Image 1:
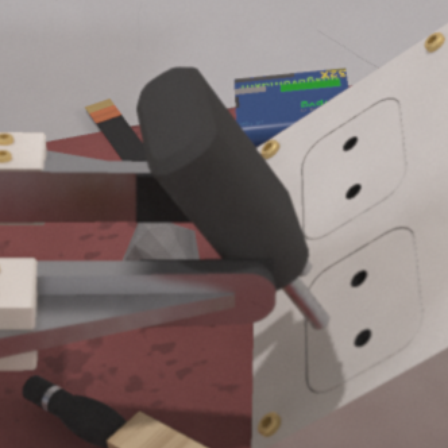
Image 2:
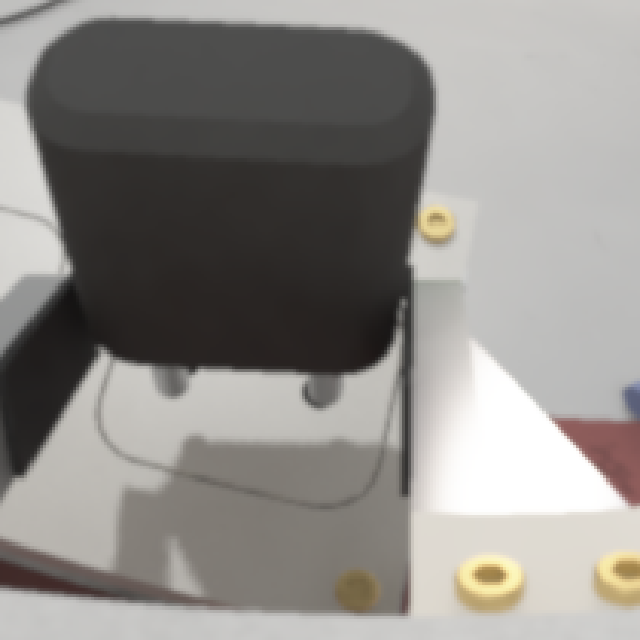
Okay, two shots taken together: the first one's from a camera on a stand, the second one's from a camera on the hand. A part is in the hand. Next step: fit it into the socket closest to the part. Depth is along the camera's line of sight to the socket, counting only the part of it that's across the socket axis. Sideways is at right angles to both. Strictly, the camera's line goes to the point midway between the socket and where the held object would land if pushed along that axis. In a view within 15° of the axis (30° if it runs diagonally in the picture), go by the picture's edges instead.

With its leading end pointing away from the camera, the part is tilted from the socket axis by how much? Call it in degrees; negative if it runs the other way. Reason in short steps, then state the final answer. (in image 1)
If it were straight, the part would be seen about 57° from end-on
It's seen about 53° from end-on
Its back end leans 57 - 53 = 4° nearer to the camera, so its leading end points further from the camera
So: +4

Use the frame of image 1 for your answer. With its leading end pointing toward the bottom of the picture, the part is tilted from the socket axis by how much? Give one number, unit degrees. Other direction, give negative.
+8

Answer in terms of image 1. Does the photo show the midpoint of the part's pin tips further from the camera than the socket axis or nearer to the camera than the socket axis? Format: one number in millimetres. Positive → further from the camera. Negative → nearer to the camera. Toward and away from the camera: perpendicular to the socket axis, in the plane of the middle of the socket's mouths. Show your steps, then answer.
Image 1: leading end at (313, 296), socket at (360, 307)
Image 2: leading end at (248, 389), socket at (251, 376)
Let g be the gap along the axis, d the offset away from image 1's camera, and s the offset downward in image 1
s ≈ 5.2 mm
In image 1 it looks 9.2 mm out along the axis: 0.82 g + 0.57 d - 0.01 s = 9.2
In image 2 it looks -0.7 mm across the axis (right is positive): -1.0 d + 0.02 s = -0.7
Solving: g = 10.7 mm, d = 0.8 mm
So: +0.8

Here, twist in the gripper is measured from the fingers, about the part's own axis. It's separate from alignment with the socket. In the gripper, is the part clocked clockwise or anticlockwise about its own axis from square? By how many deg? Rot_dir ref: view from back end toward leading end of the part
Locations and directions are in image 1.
2° anticlockwise

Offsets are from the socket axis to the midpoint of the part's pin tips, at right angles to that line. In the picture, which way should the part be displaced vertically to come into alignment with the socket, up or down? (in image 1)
Up

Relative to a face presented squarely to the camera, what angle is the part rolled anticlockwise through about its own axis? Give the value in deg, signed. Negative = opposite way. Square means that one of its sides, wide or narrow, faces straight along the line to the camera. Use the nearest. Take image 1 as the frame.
-12

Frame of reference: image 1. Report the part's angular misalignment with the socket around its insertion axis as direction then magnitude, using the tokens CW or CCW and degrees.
CCW 12

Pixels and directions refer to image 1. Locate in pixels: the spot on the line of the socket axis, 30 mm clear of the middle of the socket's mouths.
(273, 226)

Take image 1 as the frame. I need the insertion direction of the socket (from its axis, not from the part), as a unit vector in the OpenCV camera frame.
[0.58, 0.57, 0.58]

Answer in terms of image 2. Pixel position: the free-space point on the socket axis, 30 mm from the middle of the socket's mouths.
(230, 289)

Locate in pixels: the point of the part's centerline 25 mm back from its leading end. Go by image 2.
(240, 280)

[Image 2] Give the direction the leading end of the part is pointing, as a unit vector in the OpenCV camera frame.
[-0.10, 0.66, 0.75]

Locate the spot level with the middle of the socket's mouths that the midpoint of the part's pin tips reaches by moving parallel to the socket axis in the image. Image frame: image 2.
(255, 413)

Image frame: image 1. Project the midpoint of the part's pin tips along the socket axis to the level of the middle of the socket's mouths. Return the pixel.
(343, 323)
